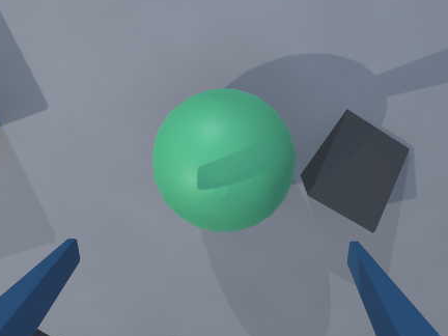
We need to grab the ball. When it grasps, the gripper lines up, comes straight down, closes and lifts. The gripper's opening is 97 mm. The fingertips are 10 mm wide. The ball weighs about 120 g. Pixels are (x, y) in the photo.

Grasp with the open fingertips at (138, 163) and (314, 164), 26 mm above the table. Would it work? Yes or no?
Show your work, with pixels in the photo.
Way in: clear.
The fingers overlap it by 47 mm from their tips.
Width at the pads: 72 mm
Once gripped, the pads press on it head-on.
Weight: about 120 g
Center of mass: (224, 161), 5 mm horizontally from the middle of where it's gripped
The pads can hold that.
Answer: Yes
